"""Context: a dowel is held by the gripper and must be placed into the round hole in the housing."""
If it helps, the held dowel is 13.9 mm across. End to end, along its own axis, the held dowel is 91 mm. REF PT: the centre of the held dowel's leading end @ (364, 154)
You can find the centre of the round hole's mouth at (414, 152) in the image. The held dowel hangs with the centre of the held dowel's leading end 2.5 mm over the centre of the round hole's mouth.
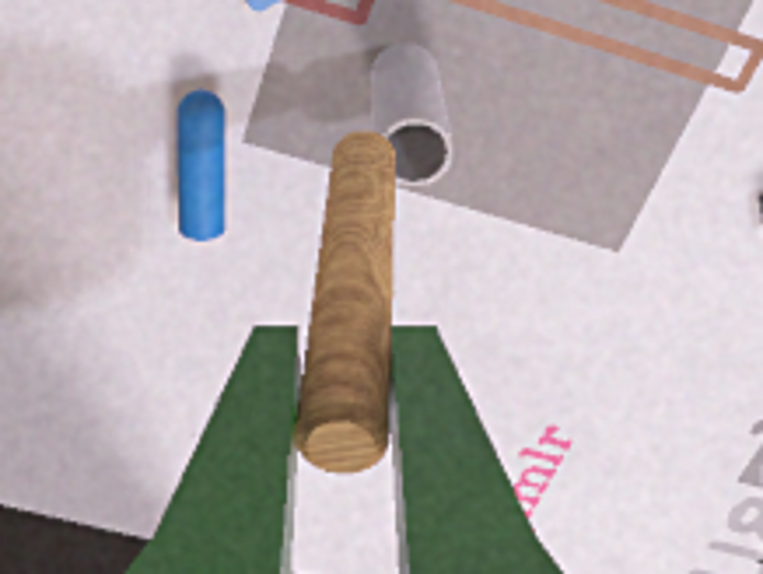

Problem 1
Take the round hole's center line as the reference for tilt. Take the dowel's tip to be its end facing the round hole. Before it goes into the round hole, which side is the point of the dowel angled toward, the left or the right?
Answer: It's angled toward the right.
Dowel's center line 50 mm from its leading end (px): (353, 284)
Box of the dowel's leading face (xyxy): [341, 134, 386, 174]
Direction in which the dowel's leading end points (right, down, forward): [0.05, -0.47, 0.88]
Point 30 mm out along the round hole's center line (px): (423, 222)
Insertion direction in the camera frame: [0.00, -0.47, 0.88]
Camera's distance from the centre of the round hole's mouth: 23.5 cm
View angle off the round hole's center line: 27.2°
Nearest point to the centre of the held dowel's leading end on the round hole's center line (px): (415, 158)
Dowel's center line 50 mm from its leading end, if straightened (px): (368, 283)
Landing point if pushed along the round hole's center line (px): (364, 149)
